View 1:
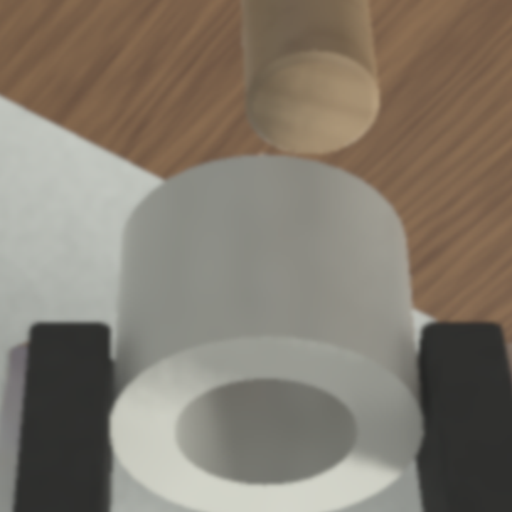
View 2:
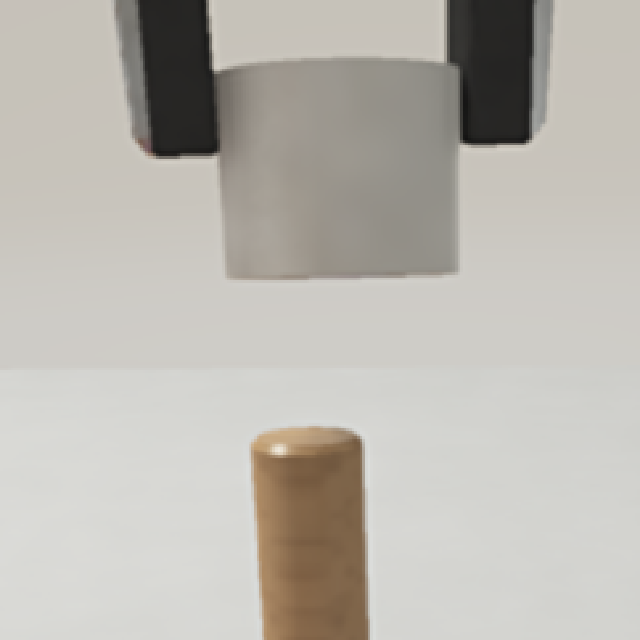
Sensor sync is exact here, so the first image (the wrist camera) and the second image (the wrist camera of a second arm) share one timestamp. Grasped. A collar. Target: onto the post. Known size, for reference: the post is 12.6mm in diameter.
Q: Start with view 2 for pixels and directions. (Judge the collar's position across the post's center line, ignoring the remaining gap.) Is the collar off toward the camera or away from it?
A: away
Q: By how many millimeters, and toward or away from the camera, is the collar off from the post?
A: 3.6 mm away from the camera.
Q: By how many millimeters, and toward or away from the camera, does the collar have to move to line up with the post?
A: 3.6 mm toward the camera.
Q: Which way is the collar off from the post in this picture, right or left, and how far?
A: Right, 4.6 mm
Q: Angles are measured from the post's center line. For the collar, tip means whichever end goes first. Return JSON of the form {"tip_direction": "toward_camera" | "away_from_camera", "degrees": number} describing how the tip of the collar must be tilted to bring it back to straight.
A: {"tip_direction": "away_from_camera", "degrees": 4.4}
